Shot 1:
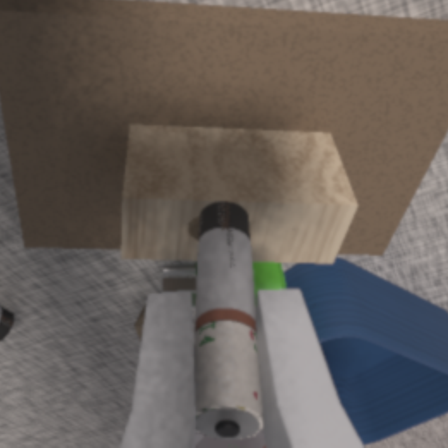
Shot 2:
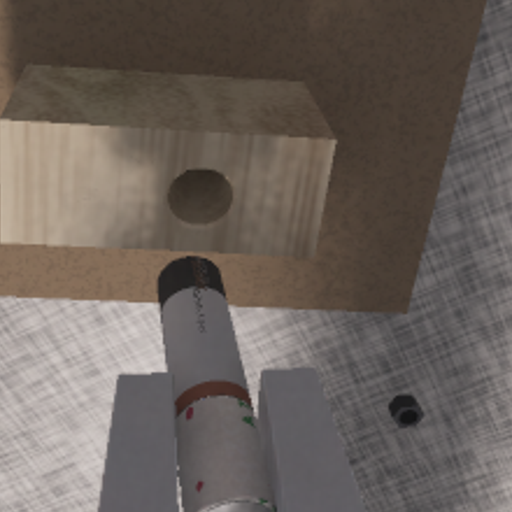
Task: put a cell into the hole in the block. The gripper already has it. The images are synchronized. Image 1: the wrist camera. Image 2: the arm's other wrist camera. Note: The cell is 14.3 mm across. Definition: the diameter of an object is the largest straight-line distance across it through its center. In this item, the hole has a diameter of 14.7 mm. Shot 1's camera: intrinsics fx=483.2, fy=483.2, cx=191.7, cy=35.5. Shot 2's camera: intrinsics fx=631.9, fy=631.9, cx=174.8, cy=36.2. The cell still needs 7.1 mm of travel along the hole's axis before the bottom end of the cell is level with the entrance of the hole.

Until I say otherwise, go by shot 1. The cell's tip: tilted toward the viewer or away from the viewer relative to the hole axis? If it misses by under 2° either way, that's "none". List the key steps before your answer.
Tip at (223,217)
50 mm back along its center line: (227,424)
If it were straight, that would be at (246,431)
The difference has a component of 6.7 px toward the viewer
At about 1.93 px/mm, that's 6.7 / 1.93 = 3.5 mm
Its tail end leans asin(3.5 / 50) = 4° that way, so its tip points away from the viewer
So: Away
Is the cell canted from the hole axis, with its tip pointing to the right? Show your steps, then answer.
Tip at (223,217)
50 mm back along its center line: (227,424)
If it were straight, that would be at (246,431)
The difference has a component of 18.1 px to the left
At about 5.02 px/mm, that's 18.1 / 5.02 = 3.6 mm
Its tail end leans asin(3.6 / 50) = 4° that way, so its tip points to the right
So: Yes
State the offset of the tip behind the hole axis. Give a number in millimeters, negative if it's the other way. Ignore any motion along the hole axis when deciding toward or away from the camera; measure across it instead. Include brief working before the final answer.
Shot 1: tip at (223,217), hole at (210,230)
Shot 2: tip at (188,280), hole at (200,199)
Let g be the gap along the axis, d the offset away from shot 1's camera, and s the offset to the right in shot 1
s ≈ 4.3 mm
In shot 1 it looks -3.1 mm out along the axis: 0.82 g + 0.57 d - 0.01 s = -3.1
In shot 2 it looks 16.9 mm out along the axis: 0.56 g - 0.83 d - 0.02 s = 16.9
Solving: g = 7.1 mm, d = -15.6 mm
So: -15.6
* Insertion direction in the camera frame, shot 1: [-0.03, -0.55, 0.83]
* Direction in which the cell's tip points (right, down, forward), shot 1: [0.04, -0.50, 0.87]
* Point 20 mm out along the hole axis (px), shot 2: (208,258)
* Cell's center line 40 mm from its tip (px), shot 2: (221,462)
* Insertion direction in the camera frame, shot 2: [-0.03, -0.33, 0.94]
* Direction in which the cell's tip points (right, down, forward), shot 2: [-0.11, -0.39, 0.91]
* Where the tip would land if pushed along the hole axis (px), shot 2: (187,258)
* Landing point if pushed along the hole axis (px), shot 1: (221,196)
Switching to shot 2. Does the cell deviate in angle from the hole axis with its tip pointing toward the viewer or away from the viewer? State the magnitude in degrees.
Toward, 4°
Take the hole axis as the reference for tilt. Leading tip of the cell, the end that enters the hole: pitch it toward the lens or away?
Away
